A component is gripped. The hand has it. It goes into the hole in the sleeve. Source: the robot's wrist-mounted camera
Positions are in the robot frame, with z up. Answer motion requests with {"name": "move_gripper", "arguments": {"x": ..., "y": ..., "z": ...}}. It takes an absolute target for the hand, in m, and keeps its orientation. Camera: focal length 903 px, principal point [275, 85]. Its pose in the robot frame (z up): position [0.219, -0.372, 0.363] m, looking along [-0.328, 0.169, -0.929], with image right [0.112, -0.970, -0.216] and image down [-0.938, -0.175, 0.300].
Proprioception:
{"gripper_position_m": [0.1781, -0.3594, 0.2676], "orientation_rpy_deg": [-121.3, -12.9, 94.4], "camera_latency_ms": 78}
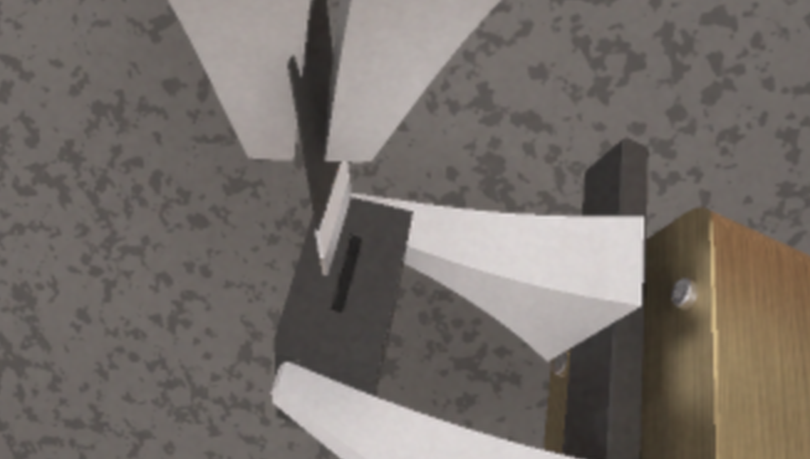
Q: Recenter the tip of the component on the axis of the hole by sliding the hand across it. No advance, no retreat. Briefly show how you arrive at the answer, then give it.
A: Now at [0.1781, -0.3594, 0.2676]
Move by [0.0044, -0.0008, -0.0075]
x: 0.1781 + 0.0044 = 0.1825
y: -0.3594 - 0.0008 = -0.3602
z: 0.2676 - 0.0075 = 0.2601
=> {"name": "move_gripper", "arguments": {"x": 0.1825, "y": -0.3602, "z": 0.2601}}
